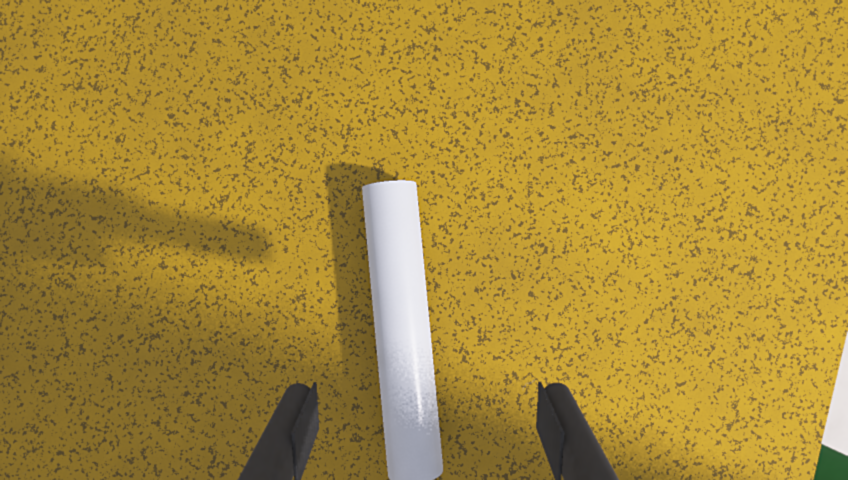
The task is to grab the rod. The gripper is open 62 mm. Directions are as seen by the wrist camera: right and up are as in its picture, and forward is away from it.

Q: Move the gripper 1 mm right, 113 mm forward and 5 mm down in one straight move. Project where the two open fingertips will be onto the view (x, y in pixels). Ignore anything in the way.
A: (366, 341) and (487, 340)

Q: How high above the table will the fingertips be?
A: -10 mm

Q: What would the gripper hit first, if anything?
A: The table

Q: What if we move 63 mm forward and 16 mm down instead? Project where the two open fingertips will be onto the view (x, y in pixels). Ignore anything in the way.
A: (350, 394) and (502, 394)

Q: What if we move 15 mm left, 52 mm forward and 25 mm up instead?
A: (308, 295) and (467, 294)

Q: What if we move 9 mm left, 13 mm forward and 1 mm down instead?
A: (298, 396) and (498, 395)

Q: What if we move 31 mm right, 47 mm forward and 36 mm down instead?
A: (426, 458) and (590, 458)

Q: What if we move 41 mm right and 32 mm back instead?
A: (473, 454) and (758, 454)

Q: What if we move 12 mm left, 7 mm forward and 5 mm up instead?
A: (282, 381) and (490, 381)
